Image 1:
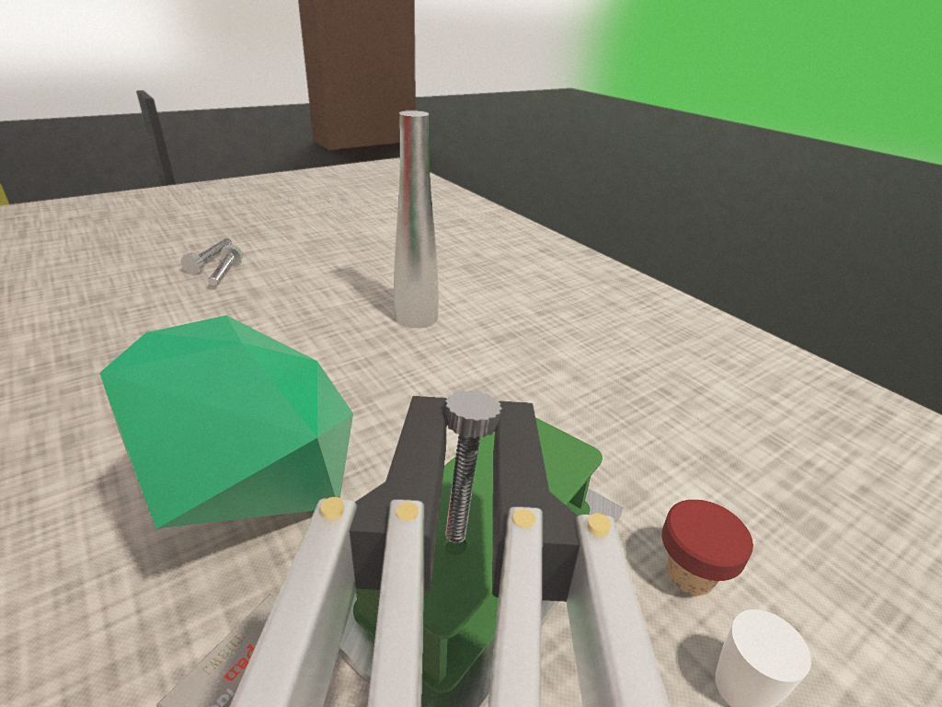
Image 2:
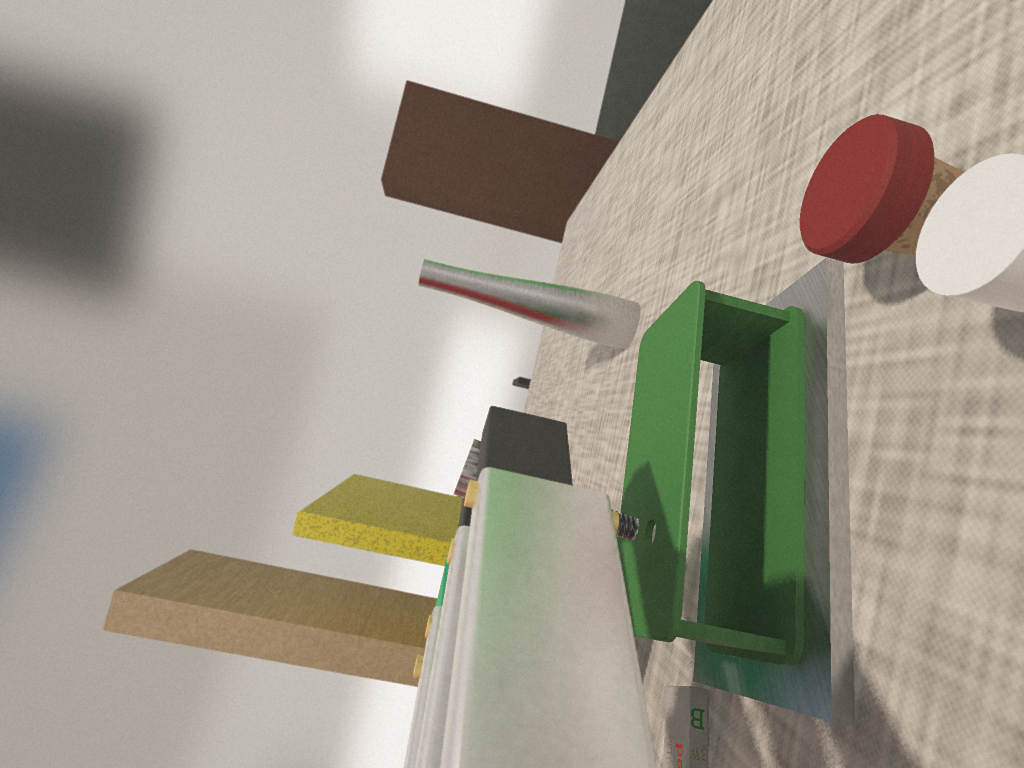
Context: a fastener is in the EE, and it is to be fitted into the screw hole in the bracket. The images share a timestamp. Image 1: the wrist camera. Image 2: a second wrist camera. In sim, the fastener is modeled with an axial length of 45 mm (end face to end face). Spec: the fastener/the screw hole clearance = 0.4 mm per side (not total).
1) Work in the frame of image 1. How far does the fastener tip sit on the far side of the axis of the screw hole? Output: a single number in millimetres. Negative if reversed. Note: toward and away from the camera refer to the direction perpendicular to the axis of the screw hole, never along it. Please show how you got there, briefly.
Image 1: leading end at (455, 536), screw hole at (455, 545)
Image 2: leading end at (635, 530), screw hole at (649, 533)
Let g be the gap along the axis, d the offset away from image 1's camera, and s the offset to the right in image 1
s ≈ -0.2 mm
In image 1 it looks 2.3 mm out along the axis: 0.61 g + 0.79 d = 2.3
In image 2 it looks 3.5 mm out along the axis: 0.93 g + 0.27 d - 0.25 s = 3.5
Solving: g = 3.7 mm, d = 0.1 mm
Final answer: 0.1
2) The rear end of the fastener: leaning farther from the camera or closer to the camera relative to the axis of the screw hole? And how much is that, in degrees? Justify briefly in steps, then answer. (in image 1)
If it were straight, the fastener would be seen about 38° from end-on
It's seen about 46° from end-on
Its rear end leans 46 - 38 = 8° farther from the camera, so its leading end points closer to the camera
Final answer: Farther, 8°
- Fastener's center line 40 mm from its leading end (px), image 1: (471, 421)
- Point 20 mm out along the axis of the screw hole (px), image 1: (457, 498)
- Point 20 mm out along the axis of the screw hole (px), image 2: (572, 516)
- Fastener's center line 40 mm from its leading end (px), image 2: (483, 473)
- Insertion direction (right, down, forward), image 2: [0.97, 0.23, 0.11]
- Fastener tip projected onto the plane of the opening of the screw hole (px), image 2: (649, 533)
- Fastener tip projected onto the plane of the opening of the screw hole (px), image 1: (454, 544)
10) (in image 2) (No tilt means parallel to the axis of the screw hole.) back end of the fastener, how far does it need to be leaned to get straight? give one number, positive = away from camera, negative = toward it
-3°
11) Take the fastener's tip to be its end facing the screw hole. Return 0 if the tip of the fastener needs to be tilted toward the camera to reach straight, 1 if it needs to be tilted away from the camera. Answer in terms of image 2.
1
